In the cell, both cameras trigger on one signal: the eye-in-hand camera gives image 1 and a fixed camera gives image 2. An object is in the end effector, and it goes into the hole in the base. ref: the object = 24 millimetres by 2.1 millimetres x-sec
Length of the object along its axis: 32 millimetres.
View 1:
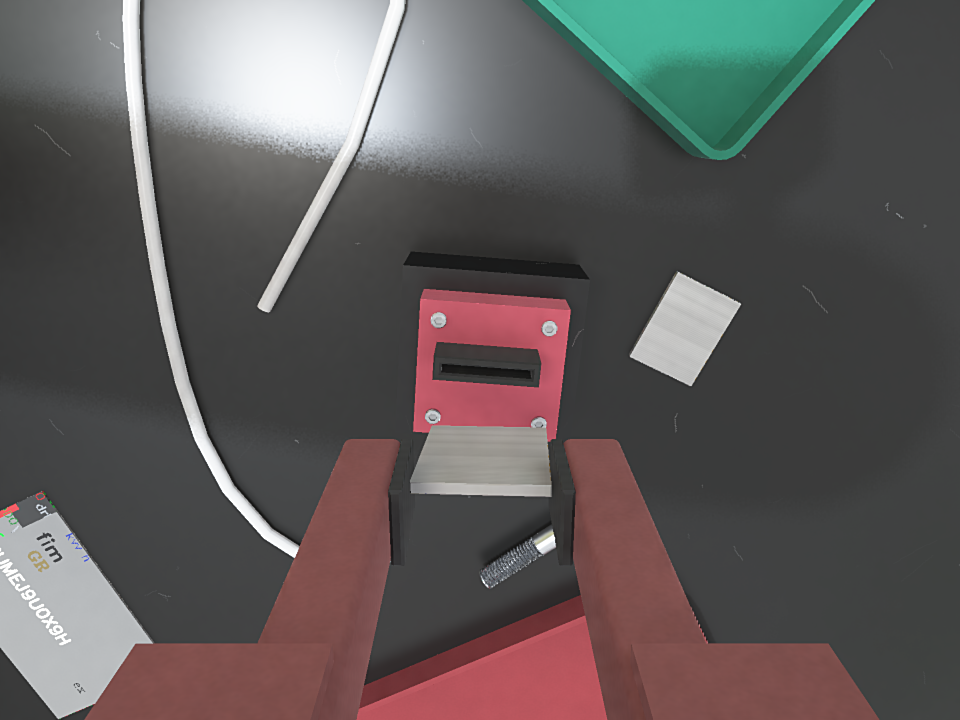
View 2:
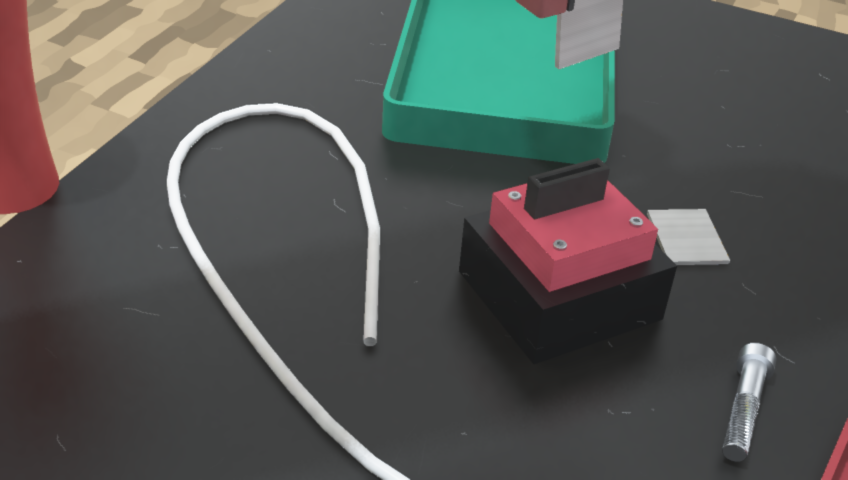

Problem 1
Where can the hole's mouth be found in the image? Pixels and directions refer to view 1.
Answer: (486, 372)
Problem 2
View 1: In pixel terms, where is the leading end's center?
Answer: (488, 430)
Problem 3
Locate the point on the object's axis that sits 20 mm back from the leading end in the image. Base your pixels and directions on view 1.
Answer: (483, 464)
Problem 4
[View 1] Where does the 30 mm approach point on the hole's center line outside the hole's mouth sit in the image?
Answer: (487, 413)
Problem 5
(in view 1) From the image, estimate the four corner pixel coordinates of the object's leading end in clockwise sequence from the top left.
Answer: (432, 425), (546, 427), (545, 436), (432, 434)
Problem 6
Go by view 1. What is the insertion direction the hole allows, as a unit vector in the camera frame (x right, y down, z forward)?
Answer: [0.00, -0.30, 0.95]
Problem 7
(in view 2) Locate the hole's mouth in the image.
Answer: (569, 171)
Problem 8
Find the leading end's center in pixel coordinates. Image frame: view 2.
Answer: (587, 58)
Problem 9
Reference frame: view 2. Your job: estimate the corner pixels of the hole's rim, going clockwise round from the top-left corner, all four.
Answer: (537, 178), (597, 161), (601, 165), (541, 182)
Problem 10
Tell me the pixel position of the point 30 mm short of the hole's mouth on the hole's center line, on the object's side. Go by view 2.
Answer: (582, 95)
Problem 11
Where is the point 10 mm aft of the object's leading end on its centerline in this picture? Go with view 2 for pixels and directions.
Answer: (589, 29)
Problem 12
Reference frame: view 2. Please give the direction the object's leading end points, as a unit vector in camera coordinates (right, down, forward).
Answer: [0.03, 0.80, 0.60]
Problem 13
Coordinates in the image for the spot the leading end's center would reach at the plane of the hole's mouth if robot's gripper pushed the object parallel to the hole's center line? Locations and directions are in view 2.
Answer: (567, 169)
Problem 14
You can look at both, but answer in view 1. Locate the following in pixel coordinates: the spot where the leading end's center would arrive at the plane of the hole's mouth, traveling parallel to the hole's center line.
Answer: (487, 367)
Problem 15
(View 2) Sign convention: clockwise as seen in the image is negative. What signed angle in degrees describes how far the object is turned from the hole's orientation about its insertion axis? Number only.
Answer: 4
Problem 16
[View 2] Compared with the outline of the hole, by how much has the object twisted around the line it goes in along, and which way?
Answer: Anticlockwise, 4°.
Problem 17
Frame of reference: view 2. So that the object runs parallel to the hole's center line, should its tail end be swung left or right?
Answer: right
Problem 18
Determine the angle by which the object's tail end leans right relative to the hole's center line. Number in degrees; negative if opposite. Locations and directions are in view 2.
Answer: -5
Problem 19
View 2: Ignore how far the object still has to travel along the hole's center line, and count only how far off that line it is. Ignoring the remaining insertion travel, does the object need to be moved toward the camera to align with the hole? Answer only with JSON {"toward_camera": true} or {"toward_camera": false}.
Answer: {"toward_camera": true}
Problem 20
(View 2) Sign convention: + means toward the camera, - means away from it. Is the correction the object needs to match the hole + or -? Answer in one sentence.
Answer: The correction is +.
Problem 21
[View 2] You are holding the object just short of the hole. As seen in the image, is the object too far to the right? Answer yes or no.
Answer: No
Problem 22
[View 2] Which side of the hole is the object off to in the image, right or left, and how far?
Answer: Left, 0.7 mm
